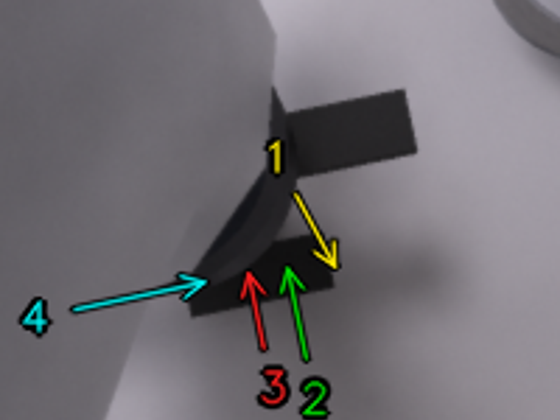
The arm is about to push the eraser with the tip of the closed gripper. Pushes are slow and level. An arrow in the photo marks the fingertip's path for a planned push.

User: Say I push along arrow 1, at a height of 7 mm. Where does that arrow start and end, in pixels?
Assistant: From (295, 193) to (334, 266)

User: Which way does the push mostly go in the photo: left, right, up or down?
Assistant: down

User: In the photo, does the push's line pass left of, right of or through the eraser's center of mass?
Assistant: Right of it

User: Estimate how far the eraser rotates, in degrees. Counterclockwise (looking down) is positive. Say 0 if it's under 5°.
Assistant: -37
